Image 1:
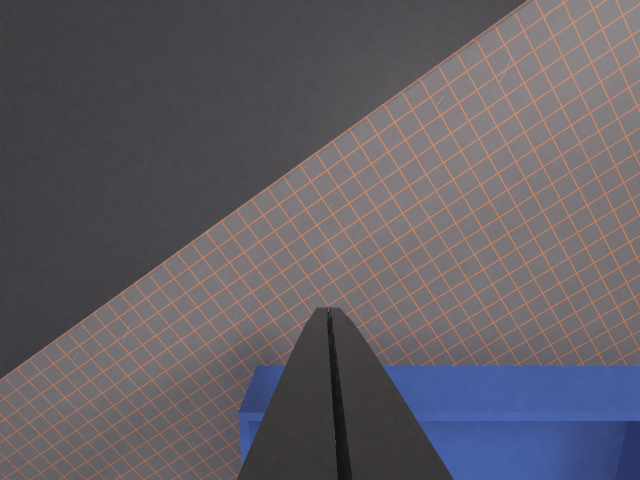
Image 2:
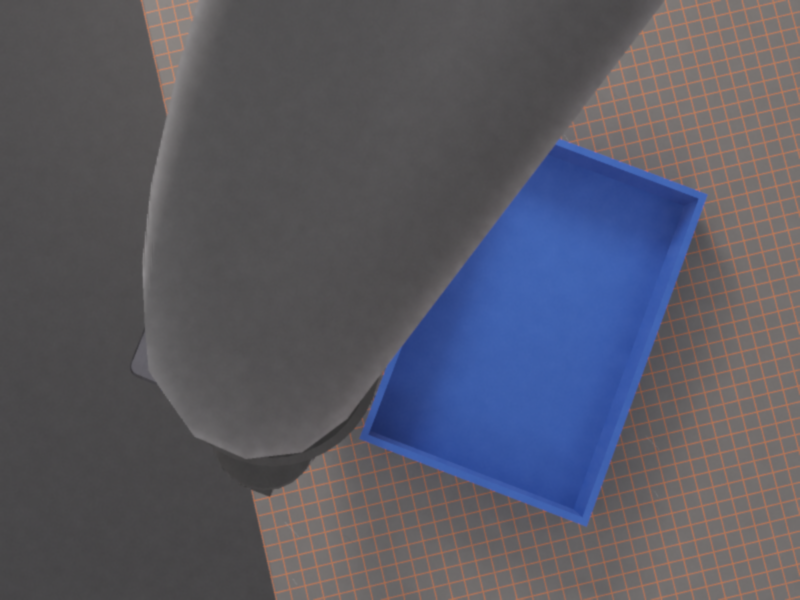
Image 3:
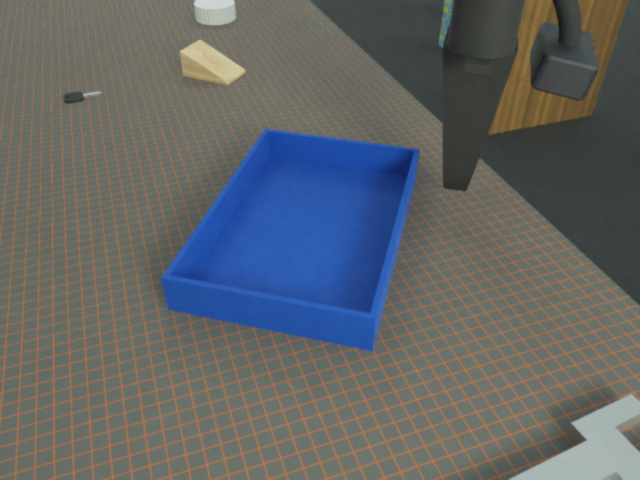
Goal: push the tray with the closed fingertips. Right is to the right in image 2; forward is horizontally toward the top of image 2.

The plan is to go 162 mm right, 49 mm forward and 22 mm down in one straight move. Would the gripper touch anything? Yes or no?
Yes
